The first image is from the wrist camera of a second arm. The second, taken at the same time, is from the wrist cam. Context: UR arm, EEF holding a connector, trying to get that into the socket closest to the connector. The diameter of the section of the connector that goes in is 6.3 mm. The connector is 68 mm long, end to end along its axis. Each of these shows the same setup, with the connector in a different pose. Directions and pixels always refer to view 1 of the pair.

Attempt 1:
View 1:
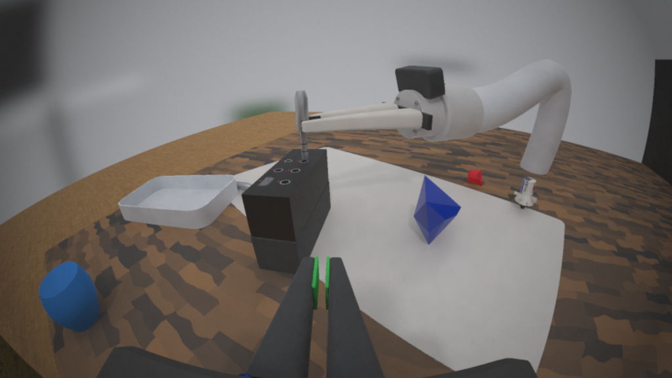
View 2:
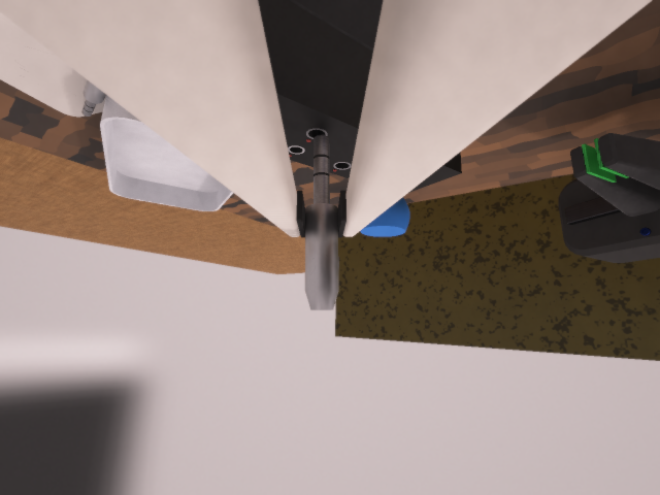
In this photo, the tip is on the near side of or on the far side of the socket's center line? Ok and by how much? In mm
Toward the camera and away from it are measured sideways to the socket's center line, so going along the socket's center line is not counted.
1.6 mm to the near side

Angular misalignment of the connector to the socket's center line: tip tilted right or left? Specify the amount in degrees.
1 degree left

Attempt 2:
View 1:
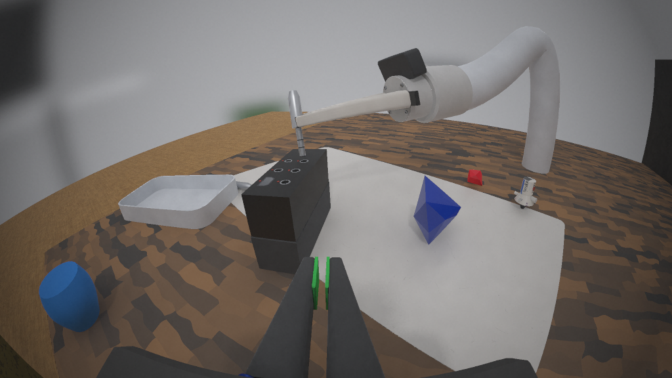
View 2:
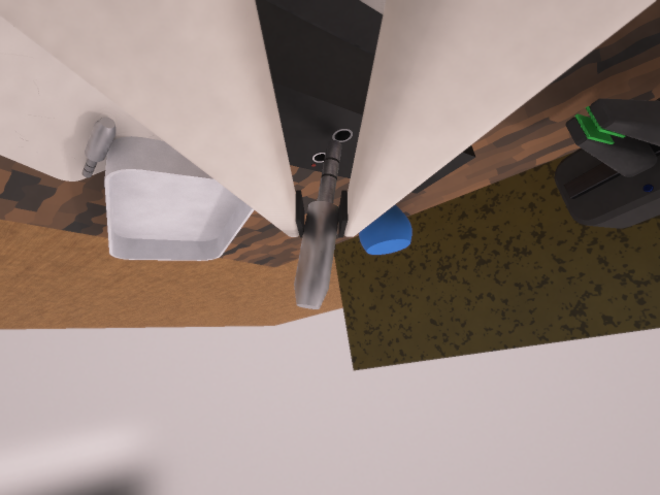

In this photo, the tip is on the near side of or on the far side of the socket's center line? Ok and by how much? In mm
3.8 mm to the far side

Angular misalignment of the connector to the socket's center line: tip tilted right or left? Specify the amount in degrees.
4 degrees right
